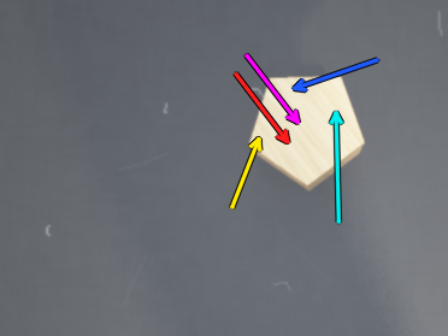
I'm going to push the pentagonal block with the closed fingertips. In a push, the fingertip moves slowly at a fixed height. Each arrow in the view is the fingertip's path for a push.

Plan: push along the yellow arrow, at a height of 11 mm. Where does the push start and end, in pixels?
From (232, 207) to (258, 139)

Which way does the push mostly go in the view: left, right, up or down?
up

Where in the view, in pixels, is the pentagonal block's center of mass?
(307, 132)

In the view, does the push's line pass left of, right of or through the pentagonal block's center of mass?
Left of it

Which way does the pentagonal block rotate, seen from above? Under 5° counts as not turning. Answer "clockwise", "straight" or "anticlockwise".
clockwise
